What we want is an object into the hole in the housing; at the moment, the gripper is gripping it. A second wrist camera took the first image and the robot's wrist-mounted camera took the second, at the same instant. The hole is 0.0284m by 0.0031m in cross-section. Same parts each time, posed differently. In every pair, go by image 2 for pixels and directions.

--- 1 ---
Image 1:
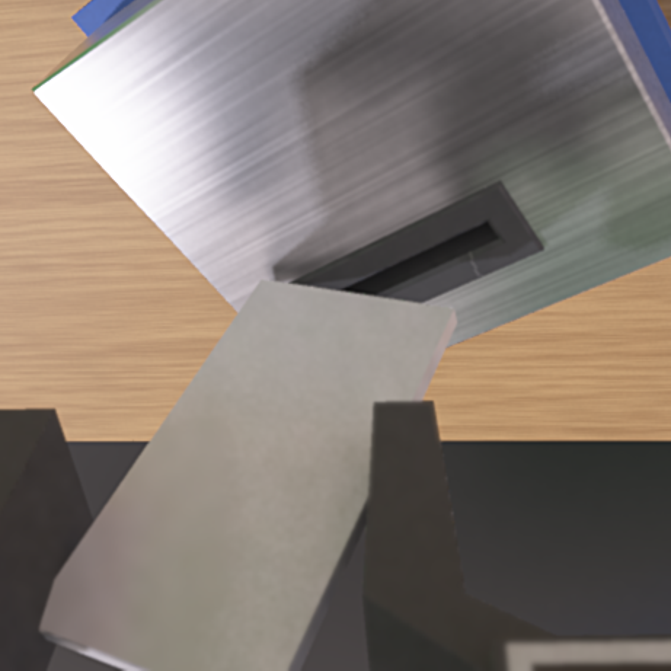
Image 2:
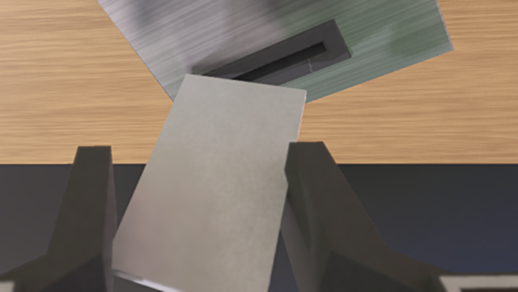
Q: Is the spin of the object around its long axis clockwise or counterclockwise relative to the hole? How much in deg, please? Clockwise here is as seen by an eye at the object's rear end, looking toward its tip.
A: Clockwise, 25°
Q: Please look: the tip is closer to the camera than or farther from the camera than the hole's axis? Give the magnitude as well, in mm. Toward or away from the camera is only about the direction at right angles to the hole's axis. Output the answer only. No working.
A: Farther, 0.1 mm
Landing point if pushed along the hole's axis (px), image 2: (242, 74)

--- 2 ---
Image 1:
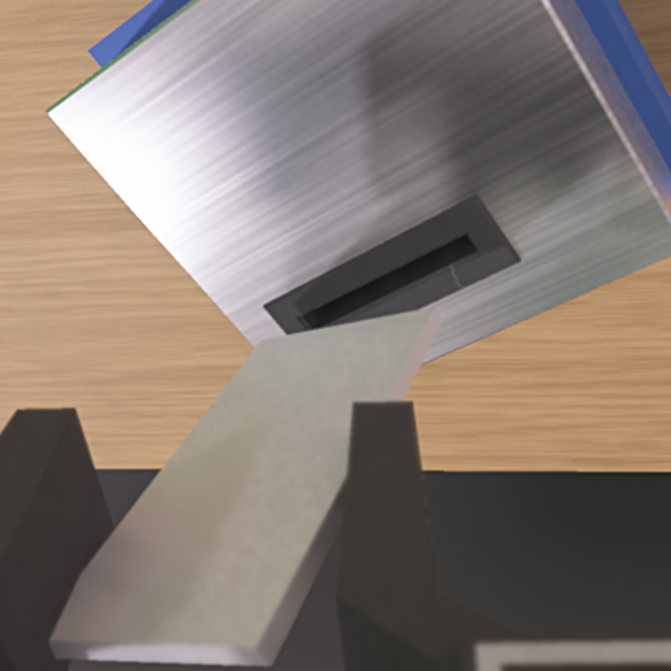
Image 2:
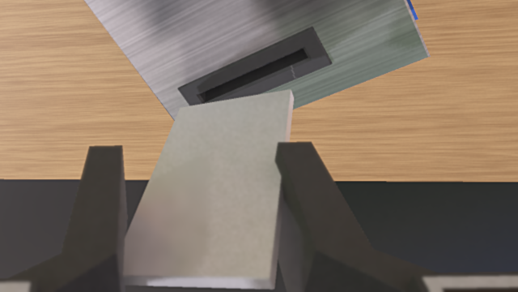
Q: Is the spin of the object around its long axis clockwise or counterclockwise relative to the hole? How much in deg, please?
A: Clockwise, 10°
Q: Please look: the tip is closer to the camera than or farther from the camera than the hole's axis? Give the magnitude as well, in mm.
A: Farther, 2.3 mm
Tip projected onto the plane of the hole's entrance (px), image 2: (233, 86)

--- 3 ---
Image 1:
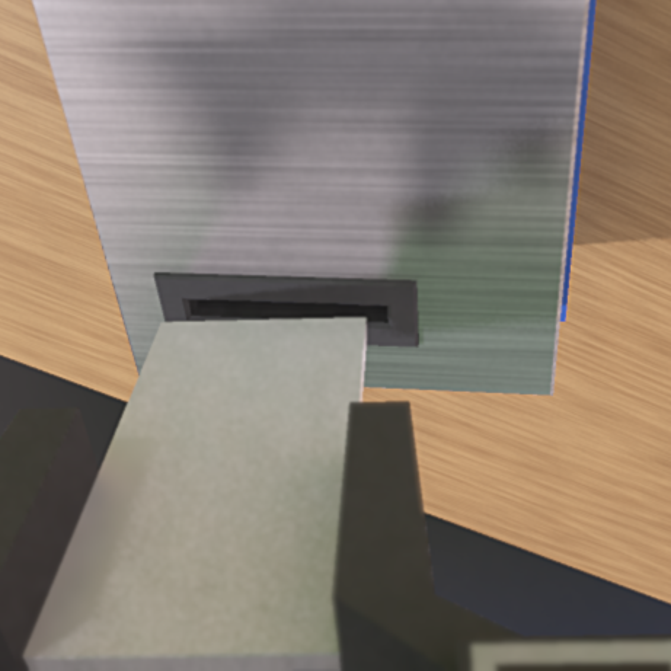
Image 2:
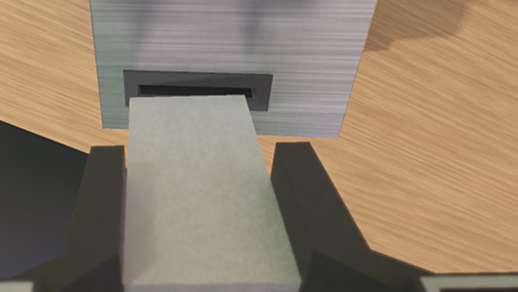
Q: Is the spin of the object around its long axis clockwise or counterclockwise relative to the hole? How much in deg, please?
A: 0°
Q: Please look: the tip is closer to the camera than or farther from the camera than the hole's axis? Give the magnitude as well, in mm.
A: Closer, 0.4 mm
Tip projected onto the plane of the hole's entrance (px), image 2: (187, 91)

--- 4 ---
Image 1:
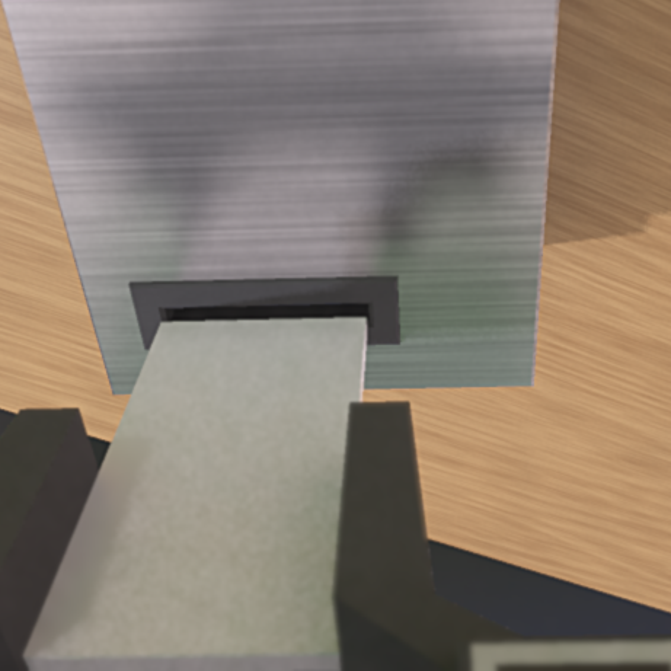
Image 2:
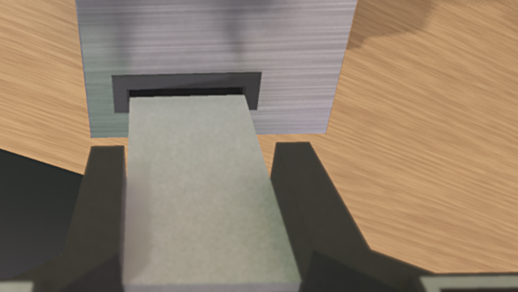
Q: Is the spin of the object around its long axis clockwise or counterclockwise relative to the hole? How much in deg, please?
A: 0°
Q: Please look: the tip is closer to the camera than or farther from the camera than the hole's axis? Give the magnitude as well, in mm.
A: 0.0 mm
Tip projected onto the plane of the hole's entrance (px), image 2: (186, 94)

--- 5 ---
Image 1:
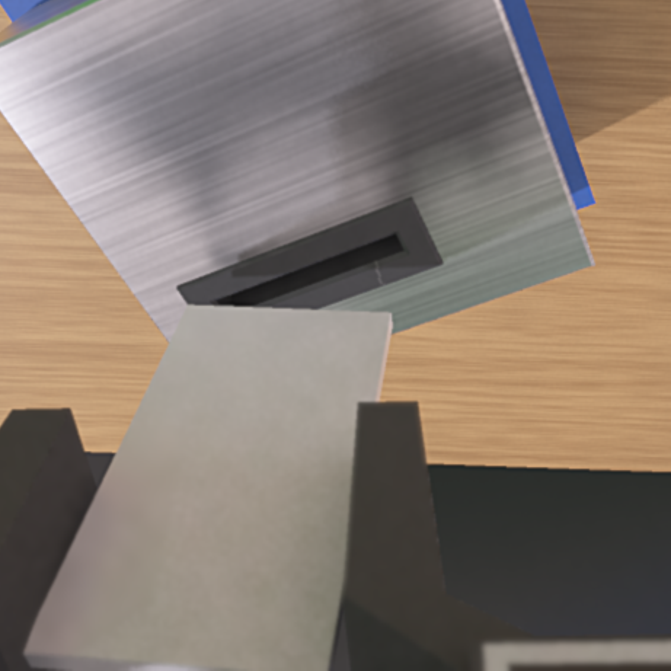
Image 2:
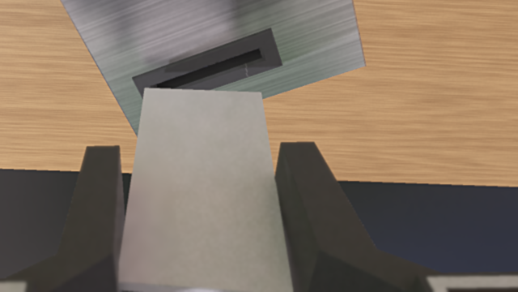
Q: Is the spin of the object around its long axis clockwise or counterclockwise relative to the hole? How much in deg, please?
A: Clockwise, 21°
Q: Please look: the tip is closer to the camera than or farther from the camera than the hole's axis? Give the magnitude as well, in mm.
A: Farther, 0.9 mm
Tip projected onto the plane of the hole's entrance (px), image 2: (199, 77)
